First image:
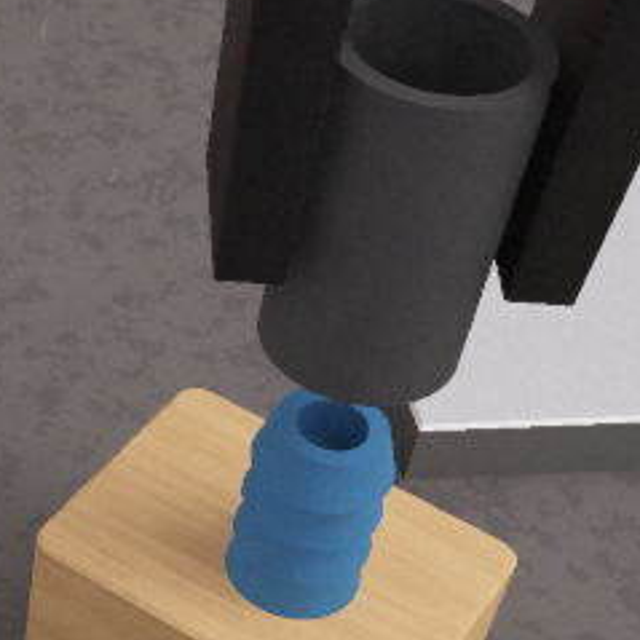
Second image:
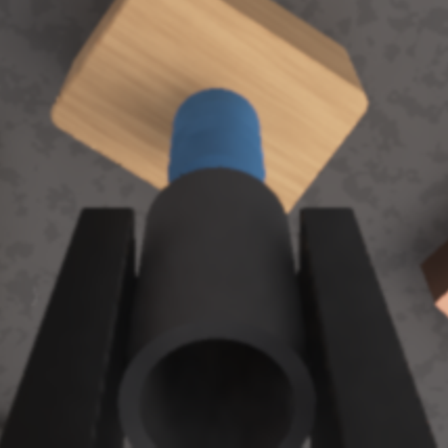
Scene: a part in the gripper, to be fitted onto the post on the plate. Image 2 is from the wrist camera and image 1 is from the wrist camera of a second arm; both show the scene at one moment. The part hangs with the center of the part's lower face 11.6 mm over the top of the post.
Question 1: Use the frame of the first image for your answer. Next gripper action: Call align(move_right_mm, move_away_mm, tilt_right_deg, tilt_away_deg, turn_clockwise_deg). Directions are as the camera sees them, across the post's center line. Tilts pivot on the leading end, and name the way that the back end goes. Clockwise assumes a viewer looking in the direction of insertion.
align(-0.1, 0.0, 0, 0, 0)
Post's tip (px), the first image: (332, 424)
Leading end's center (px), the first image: (357, 339)
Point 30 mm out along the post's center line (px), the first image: (399, 183)
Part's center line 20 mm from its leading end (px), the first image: (405, 169)
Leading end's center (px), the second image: (217, 232)
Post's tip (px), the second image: (216, 191)
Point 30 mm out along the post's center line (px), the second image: (215, 316)
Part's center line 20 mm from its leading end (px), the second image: (217, 325)
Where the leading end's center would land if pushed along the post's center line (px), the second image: (217, 191)
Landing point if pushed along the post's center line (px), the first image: (333, 425)
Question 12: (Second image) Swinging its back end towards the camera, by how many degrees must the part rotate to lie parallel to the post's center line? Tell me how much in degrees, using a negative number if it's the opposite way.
0
